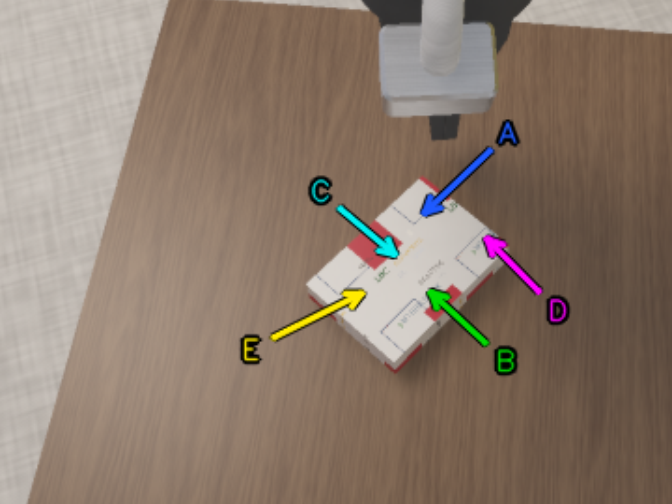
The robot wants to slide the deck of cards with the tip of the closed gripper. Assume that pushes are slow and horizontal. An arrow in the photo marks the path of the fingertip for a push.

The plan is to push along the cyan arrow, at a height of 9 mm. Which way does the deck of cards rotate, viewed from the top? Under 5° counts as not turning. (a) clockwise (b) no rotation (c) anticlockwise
b
